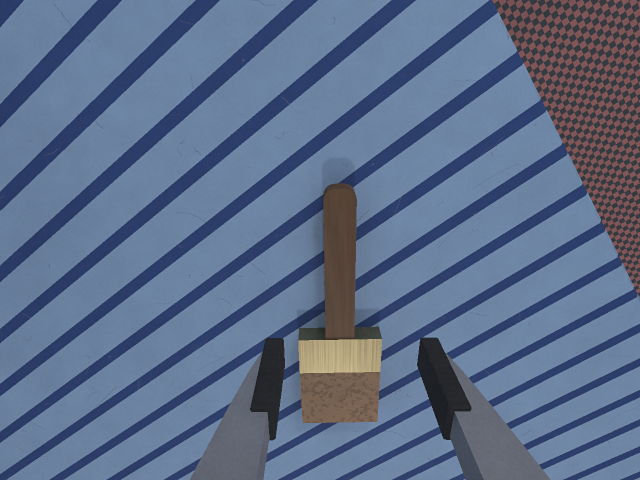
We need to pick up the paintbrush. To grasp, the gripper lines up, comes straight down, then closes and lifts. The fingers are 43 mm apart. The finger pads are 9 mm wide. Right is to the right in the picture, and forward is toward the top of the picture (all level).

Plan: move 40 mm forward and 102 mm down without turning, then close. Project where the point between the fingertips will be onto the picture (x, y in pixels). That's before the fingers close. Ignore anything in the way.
(338, 167)

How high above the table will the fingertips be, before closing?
5 mm

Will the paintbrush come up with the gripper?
No

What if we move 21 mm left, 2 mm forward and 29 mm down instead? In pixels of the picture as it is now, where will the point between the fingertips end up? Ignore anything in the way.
(292, 298)

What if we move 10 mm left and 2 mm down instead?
(320, 348)

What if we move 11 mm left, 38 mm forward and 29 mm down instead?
(317, 211)

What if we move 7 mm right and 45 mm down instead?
(358, 283)
